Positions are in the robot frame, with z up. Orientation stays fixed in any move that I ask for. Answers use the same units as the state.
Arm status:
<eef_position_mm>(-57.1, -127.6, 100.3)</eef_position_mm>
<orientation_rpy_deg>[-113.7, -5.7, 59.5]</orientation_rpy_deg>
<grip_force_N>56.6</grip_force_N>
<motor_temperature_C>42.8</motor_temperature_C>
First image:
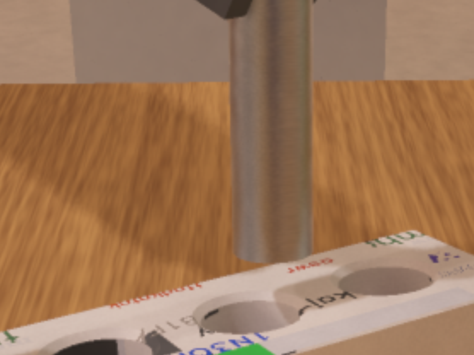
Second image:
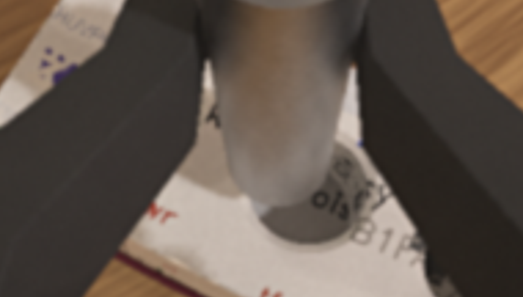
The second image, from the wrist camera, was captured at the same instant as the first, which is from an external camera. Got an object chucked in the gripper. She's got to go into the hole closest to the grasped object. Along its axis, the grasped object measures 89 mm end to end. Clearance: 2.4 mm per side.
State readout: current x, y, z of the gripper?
(-57.1, -127.6, 100.3)
